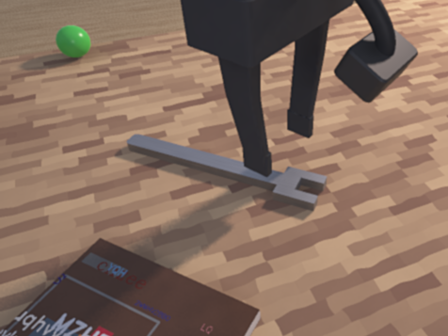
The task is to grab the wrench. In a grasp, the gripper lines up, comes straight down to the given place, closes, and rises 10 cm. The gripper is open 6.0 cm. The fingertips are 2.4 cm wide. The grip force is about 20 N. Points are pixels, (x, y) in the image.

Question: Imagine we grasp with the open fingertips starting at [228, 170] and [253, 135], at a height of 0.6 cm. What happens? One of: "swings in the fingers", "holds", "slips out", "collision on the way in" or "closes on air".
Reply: collision on the way in
